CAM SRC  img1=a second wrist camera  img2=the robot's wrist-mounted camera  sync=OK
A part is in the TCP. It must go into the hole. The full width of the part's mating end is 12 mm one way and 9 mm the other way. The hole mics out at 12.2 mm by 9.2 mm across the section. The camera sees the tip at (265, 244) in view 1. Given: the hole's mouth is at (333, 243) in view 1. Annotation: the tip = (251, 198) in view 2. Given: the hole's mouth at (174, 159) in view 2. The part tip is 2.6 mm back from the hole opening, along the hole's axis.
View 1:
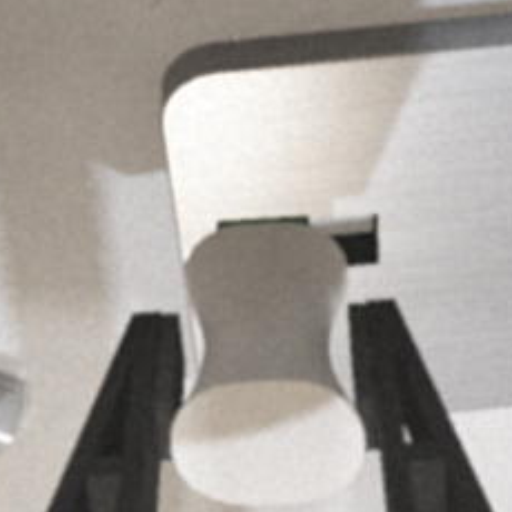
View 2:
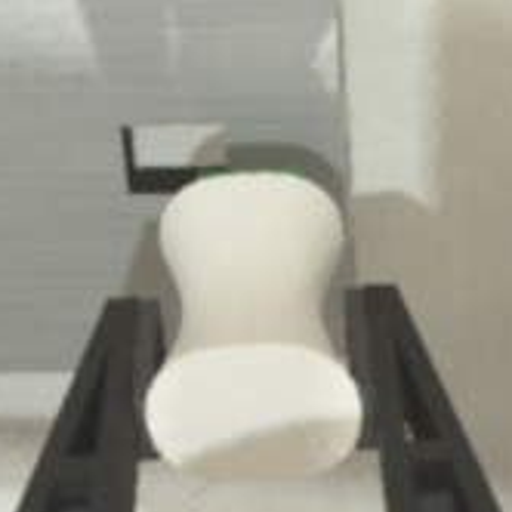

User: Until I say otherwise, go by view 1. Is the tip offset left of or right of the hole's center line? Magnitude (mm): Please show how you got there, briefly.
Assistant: Tip at (265, 244), hole at (333, 243)
Gap along the axis ≈ 2.6 mm
Pushed straight in, it lands at (263, 229)
Its miss has a component of 66.9 px left
Scale that way ≈ 7.57 px/mm
Offset = 66.9 / 7.57 = 8.8 mm
Final answer: left, 8.8 mm

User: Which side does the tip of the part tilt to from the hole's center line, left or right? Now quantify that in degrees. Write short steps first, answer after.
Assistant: Tip at (265, 244)
30 mm back along its center line: (267, 426)
If it were straight, that would be at (286, 446)
The difference has a component of 16.0 px left
At about 9.17 px/mm, that's 16.0 / 9.17 = 1.7 mm
Its back end leans asin(1.7 / 30) = 3° that way, so its tip points right
Final answer: right, 3°

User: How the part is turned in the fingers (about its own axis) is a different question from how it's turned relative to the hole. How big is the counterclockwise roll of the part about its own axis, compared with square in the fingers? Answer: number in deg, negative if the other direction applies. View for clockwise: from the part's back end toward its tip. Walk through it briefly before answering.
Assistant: Across its tip, its midline runs from (221, 246) to (309, 241)
Square in the fingers, that would run from (221, 246) to (309, 241)
So it's rolled about 0°
Final answer: 0

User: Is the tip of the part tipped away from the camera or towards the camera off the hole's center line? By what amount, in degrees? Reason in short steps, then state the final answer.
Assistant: If it were straight, the part would be seen about 46° from end-on
It's seen about 39° from end-on
Its back end leans 46 - 39 = 7° towards the camera, so its tip points away from the camera
Final answer: away, 7°

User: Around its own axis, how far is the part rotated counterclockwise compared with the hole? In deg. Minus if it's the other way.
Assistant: 0

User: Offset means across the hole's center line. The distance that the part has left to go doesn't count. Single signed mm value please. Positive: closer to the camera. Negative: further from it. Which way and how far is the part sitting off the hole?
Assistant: 4.2

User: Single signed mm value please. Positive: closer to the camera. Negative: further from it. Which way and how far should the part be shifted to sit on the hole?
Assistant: -4.2
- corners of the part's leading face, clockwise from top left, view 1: (218, 219), (307, 214), (311, 267), (224, 272)
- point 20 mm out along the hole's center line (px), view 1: (354, 367)
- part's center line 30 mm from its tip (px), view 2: (253, 396)
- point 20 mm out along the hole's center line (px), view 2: (153, 259)
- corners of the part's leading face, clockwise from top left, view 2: (199, 172), (297, 166), (302, 225), (206, 230)
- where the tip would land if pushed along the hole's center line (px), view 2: (252, 186)

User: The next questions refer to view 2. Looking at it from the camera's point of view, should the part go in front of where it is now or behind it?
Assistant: front

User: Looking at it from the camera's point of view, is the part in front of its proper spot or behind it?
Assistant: behind
